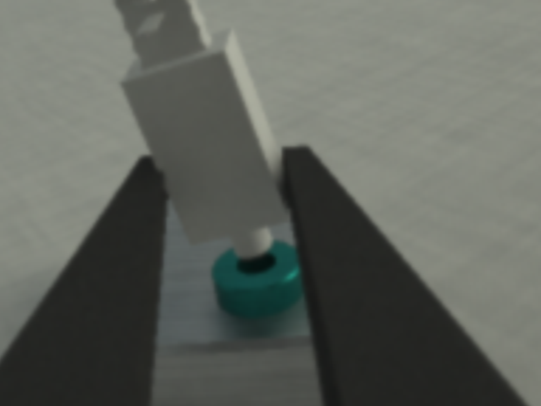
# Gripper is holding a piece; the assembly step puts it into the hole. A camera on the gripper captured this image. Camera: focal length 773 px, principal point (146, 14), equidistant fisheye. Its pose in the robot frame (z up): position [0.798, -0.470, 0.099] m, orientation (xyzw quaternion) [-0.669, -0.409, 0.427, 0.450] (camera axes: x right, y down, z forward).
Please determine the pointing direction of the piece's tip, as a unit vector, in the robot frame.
[0.07, 0.16, -0.98]

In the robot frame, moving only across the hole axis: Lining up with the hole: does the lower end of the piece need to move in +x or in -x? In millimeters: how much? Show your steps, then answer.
Move right ≈ -0.1 mm, along [0.34, 0.94, 0.00]
Move away from the camera ≈ 5.6 mm, along [-0.94, 0.34, 0.00]
x: -0.1 × 0.34 + 5.6 × -0.94 = -5.3 mm
Answer: -x, 5.3 mm

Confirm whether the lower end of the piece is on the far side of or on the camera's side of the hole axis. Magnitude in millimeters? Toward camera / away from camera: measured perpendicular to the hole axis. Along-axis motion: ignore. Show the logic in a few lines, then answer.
Tip at (254, 246), hole at (256, 263)
Gap along the axis ≈ 6.9 mm
Pushed straight in, it lands at (260, 280)
Its miss has a component of 18.0 px towards the camera
Scale that way ≈ 3.2 px/mm
Offset = 18.0 / 3.2 = 5.6 mm
Answer: camera's side, 5.6 mm

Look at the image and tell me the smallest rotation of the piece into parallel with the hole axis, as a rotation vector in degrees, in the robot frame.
[-9, 4, 0]

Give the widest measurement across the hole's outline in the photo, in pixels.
41 px

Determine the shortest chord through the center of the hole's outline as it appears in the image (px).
22 px

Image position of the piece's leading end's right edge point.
(272, 240)

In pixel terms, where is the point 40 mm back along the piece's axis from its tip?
(165, 24)

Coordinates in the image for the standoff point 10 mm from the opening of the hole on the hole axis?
(247, 214)

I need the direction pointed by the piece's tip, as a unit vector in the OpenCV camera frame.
[0.37, 0.91, 0.20]

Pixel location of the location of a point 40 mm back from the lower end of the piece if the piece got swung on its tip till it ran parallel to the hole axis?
(210, 12)
